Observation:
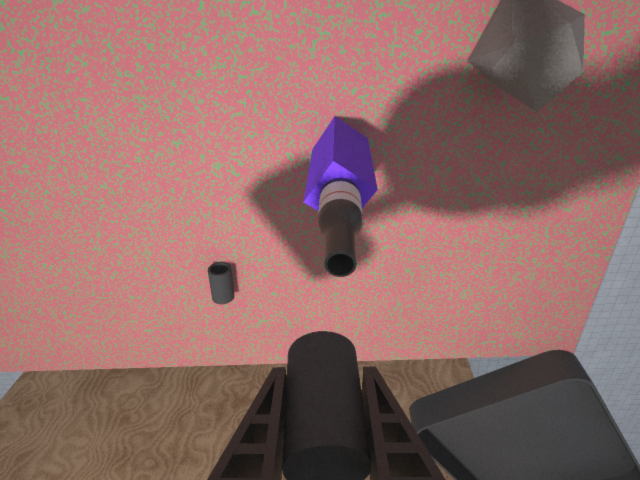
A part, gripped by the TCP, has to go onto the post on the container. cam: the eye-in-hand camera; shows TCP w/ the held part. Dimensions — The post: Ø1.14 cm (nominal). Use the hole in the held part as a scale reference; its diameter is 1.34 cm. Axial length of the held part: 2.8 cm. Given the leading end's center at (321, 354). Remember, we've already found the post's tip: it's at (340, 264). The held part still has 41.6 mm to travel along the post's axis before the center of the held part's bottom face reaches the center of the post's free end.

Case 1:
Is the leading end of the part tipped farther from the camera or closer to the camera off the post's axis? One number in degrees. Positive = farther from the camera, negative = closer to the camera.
0
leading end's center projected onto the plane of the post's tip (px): (326, 258)
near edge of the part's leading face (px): (321, 330)
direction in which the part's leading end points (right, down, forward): [-0.03, -0.54, 0.84]
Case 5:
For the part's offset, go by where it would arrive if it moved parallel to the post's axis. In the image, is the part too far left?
Yes
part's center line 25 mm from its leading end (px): (326, 453)
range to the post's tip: 13.4 cm
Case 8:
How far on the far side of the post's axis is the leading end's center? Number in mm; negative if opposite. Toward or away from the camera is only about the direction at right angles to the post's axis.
-3
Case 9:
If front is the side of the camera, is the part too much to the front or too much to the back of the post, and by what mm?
Too much to the front, 3 mm.
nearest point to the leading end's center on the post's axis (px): (340, 361)
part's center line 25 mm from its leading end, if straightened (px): (317, 453)
